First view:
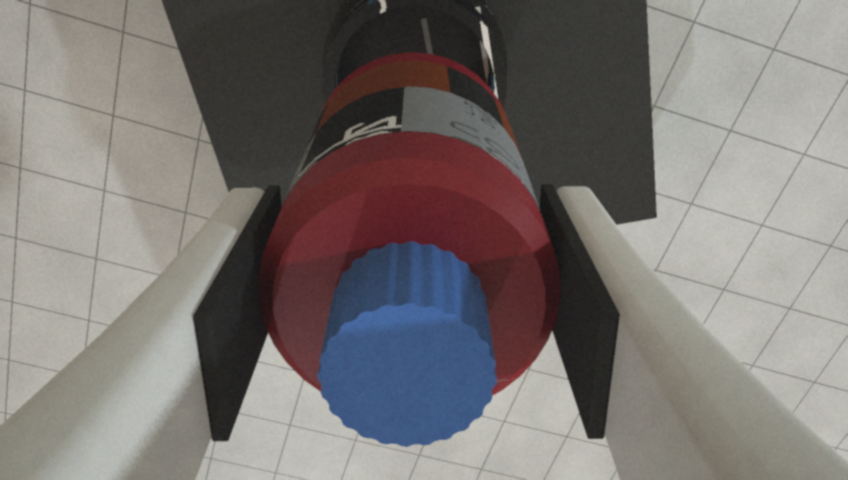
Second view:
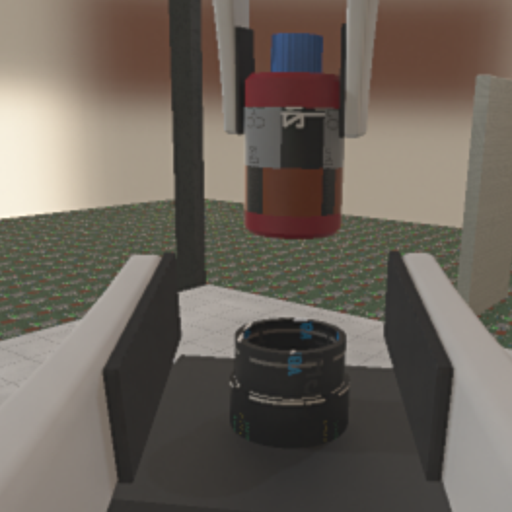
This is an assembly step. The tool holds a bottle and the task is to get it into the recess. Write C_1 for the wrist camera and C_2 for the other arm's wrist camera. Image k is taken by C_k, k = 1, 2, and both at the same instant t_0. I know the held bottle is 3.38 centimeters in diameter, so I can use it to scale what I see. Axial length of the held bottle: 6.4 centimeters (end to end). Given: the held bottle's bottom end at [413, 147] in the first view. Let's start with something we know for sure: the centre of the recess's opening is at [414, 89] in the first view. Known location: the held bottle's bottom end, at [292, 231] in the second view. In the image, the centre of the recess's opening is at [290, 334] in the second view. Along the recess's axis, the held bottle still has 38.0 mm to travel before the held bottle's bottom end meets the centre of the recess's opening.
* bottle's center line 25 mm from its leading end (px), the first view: [412, 206]
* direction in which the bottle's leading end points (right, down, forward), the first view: [0.00, -0.46, 0.89]
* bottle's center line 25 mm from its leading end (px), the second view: [294, 159]
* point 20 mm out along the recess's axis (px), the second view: [291, 281]
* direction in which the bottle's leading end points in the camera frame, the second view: [-0.02, 0.96, 0.27]
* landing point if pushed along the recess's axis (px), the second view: [290, 334]
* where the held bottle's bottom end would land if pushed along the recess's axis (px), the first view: [414, 89]
